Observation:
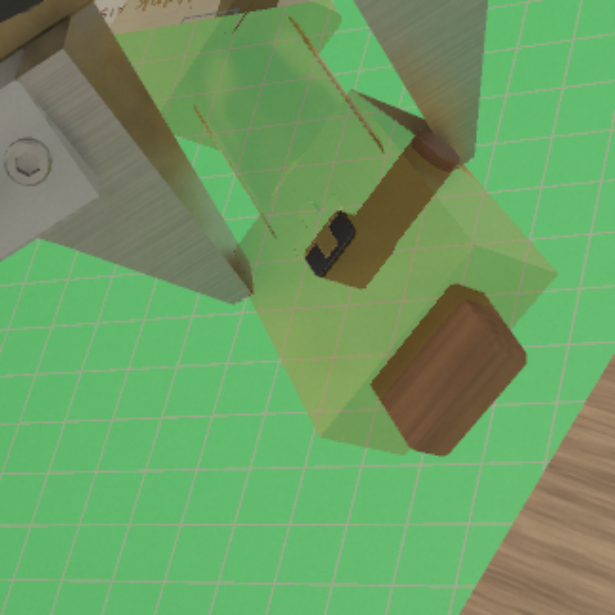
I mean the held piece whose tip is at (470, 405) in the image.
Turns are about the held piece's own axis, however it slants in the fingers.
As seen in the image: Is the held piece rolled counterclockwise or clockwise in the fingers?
Counterclockwise
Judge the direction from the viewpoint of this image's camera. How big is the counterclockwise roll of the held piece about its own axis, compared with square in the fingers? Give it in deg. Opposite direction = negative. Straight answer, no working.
+25
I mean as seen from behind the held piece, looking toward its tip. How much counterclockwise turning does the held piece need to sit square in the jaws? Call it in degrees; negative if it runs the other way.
+25
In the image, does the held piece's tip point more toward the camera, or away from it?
Toward
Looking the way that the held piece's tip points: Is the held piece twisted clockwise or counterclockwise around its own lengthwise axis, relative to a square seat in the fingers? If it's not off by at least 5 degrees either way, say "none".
Clockwise
